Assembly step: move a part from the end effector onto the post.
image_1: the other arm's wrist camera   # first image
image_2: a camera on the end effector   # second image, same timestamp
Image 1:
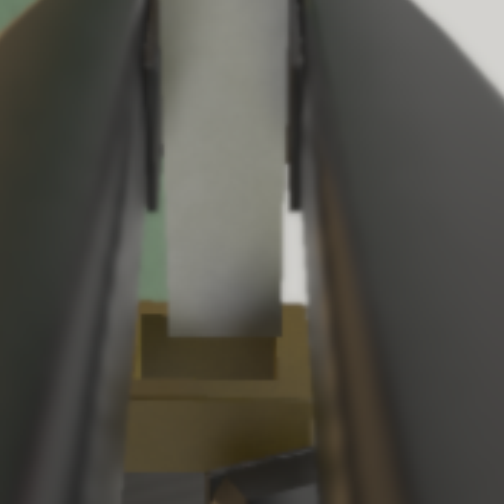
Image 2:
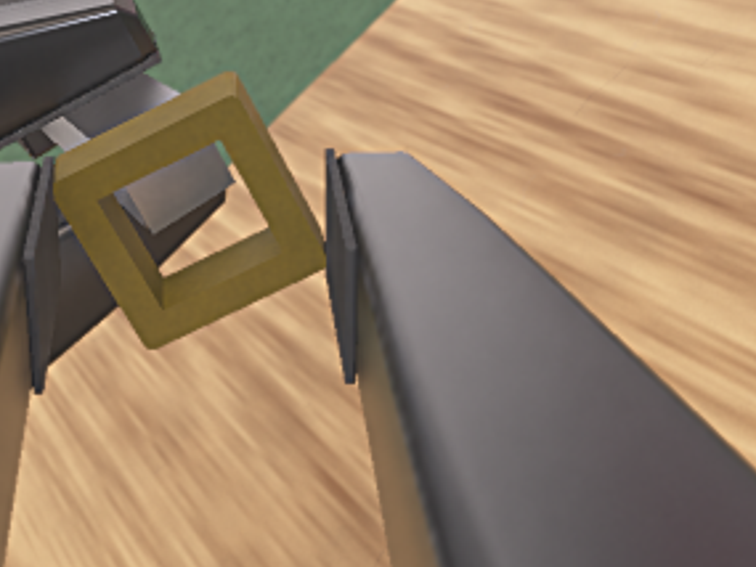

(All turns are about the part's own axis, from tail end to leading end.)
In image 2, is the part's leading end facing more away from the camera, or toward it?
away
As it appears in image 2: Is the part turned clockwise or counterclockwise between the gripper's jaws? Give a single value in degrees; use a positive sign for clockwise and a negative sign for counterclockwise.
-26
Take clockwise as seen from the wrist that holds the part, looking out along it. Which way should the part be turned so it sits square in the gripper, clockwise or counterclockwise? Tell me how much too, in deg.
clockwise, 26°
